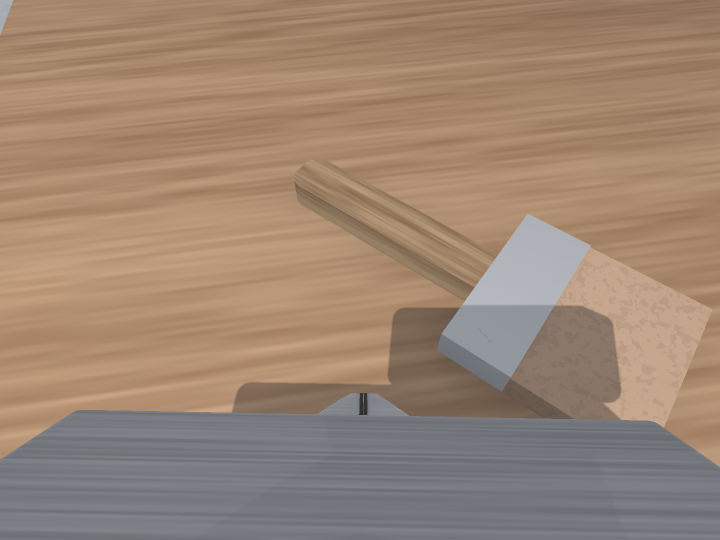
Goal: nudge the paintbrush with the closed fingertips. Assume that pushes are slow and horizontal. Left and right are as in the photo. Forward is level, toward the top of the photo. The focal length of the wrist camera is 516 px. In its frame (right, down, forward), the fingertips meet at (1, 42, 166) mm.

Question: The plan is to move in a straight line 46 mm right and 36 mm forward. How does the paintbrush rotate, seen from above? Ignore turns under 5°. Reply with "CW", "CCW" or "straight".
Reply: straight
